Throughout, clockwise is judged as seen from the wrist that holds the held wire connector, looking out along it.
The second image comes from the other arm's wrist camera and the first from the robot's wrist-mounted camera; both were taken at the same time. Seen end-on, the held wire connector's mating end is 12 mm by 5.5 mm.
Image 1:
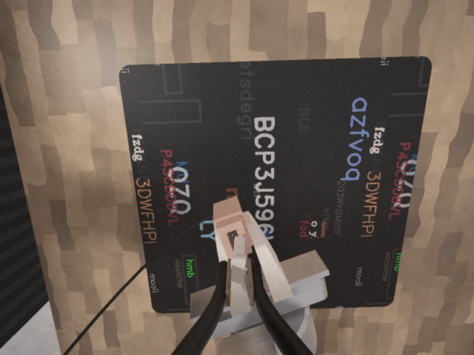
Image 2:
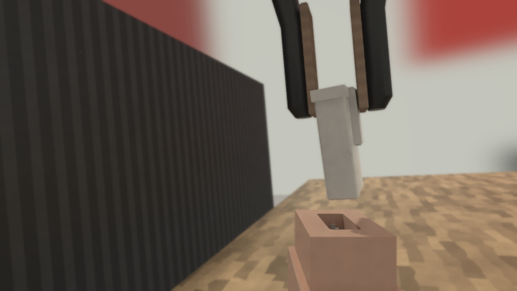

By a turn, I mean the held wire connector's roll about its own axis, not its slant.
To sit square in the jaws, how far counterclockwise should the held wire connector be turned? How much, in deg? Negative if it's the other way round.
6
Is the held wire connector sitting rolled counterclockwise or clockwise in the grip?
Clockwise
